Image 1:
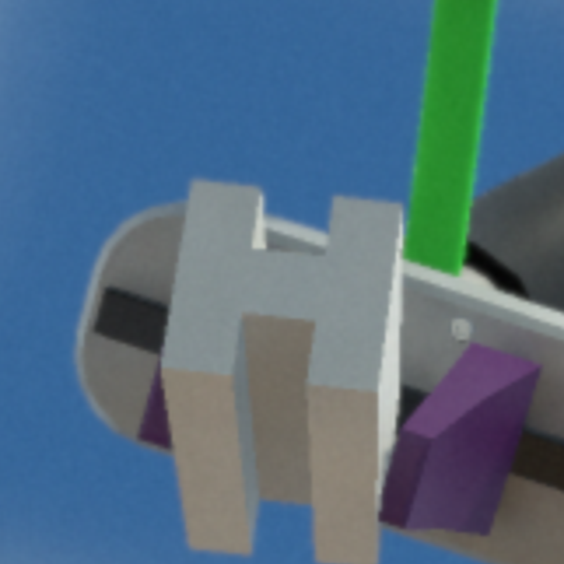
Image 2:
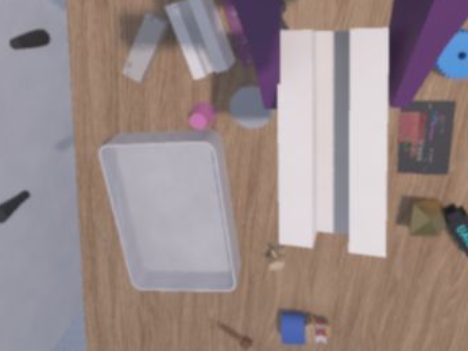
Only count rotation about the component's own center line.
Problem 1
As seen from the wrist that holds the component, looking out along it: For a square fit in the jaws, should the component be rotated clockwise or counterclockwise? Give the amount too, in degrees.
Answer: 13 degrees counterclockwise
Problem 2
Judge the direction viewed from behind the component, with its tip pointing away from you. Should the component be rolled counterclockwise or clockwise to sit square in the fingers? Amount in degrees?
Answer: 13 degrees counterclockwise
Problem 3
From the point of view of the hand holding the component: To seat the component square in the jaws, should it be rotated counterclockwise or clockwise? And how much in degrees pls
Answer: 13 degrees counterclockwise
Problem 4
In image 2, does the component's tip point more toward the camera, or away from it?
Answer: Away
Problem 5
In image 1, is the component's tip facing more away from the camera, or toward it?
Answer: Toward
